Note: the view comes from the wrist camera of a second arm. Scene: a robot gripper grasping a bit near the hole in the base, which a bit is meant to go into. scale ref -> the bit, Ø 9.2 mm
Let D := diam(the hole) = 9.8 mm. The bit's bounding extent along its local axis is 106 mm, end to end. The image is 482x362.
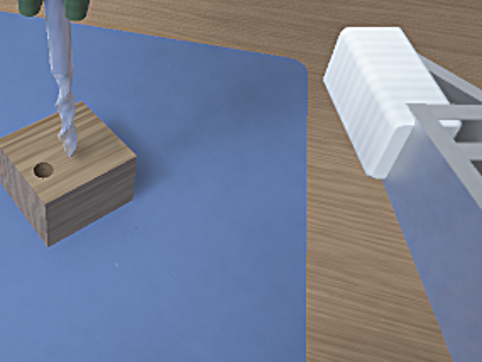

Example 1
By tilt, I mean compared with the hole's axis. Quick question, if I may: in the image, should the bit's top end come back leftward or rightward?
It should come back 2° rightward.
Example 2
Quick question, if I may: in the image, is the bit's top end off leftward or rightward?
It is off 2° leftward.
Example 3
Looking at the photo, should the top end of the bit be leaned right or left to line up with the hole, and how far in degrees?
Right, 2°
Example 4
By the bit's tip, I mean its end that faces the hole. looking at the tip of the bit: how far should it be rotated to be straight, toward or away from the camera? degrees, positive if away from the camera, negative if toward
-8°
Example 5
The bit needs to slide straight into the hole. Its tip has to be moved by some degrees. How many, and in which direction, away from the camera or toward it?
8 degrees, toward the camera.
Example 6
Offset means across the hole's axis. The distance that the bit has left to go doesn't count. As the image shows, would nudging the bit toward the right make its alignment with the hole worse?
Yes
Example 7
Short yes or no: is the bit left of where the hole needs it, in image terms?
No
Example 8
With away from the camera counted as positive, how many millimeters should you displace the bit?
-4.8 mm
